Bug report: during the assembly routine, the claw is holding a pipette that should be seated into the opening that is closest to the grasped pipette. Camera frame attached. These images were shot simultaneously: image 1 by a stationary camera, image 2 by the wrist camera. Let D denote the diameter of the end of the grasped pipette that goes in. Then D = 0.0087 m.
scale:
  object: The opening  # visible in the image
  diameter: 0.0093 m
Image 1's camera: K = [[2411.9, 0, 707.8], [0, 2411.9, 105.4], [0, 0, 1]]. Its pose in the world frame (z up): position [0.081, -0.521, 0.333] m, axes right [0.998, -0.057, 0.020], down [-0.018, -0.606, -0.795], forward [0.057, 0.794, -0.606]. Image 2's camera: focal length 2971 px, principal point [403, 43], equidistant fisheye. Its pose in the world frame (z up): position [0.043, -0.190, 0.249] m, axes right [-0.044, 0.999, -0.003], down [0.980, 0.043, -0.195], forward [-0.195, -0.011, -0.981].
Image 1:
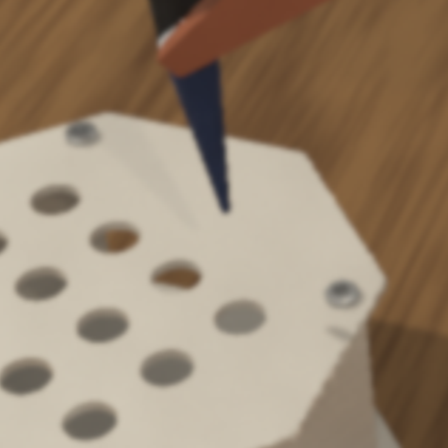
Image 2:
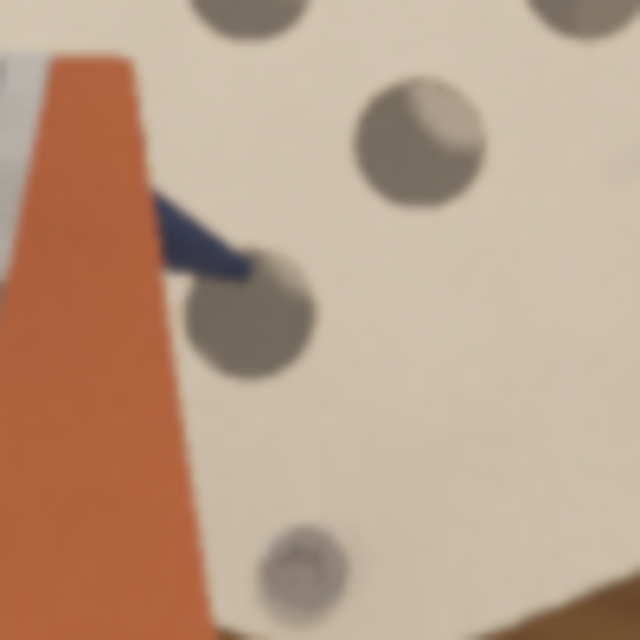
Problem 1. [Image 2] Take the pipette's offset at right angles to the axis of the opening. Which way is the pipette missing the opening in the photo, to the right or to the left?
It's missing it to the right.
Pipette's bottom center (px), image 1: [225, 209]
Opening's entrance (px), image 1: [240, 317]
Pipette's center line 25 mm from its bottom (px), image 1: [206, 120]
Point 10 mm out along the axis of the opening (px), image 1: [234, 274]
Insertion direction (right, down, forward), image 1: [-0.02, 0.80, 0.61]
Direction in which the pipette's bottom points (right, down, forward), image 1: [-0.03, 0.61, 0.79]
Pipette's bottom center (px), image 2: [240, 269]
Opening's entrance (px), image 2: [249, 313]
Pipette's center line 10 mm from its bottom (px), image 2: [186, 247]
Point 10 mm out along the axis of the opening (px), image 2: [241, 297]
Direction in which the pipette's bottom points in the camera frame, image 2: [0.26, 0.20, 0.94]
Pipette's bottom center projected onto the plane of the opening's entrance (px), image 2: [260, 311]
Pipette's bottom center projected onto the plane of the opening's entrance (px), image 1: [239, 314]
